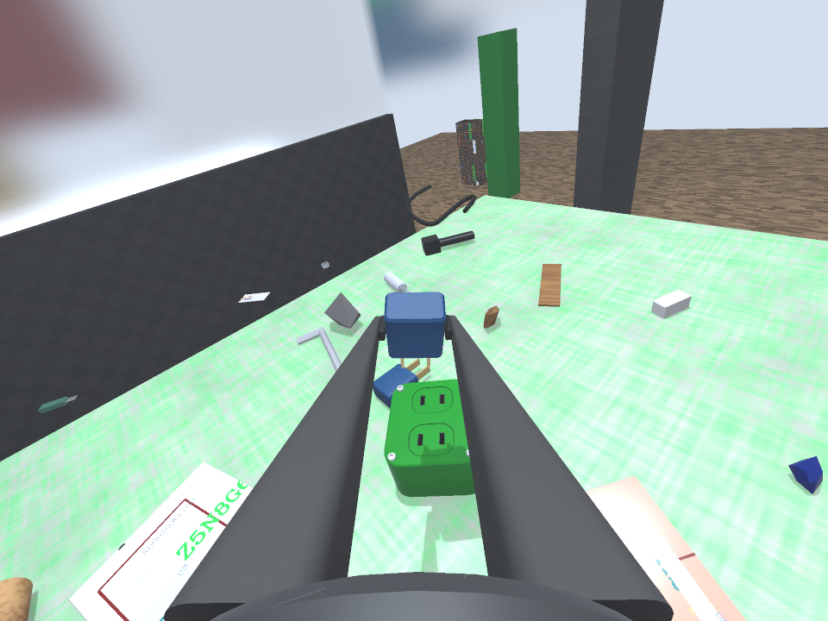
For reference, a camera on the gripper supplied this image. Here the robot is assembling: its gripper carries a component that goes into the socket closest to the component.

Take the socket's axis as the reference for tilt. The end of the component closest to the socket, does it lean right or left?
It leans left.
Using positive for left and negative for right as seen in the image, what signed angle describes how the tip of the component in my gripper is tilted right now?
6.7°
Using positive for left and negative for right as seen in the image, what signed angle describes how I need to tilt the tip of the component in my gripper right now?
-6.7°
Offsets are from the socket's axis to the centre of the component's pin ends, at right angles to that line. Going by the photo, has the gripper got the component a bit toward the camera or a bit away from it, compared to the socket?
A bit away from the camera, 2.9 mm.
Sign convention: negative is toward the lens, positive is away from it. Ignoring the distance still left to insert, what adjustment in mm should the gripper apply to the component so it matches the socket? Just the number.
-2.9
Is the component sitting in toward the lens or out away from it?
out
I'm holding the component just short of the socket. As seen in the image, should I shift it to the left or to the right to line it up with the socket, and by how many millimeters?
To the left, 2.0 mm
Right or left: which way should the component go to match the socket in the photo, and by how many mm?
Left, 2.0 mm
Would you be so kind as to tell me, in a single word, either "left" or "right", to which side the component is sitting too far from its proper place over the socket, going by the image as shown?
right
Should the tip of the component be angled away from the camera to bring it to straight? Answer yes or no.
no
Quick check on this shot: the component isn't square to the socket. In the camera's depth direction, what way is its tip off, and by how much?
Away from the camera, 18.1°
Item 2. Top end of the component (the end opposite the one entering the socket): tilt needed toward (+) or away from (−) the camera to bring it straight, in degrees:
-18.1°
